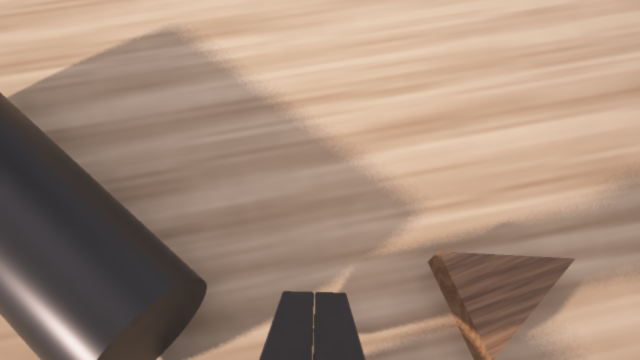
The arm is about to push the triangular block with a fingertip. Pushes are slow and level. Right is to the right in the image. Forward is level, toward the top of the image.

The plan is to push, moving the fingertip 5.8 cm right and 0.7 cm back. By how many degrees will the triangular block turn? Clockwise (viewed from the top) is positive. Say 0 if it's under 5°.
-50
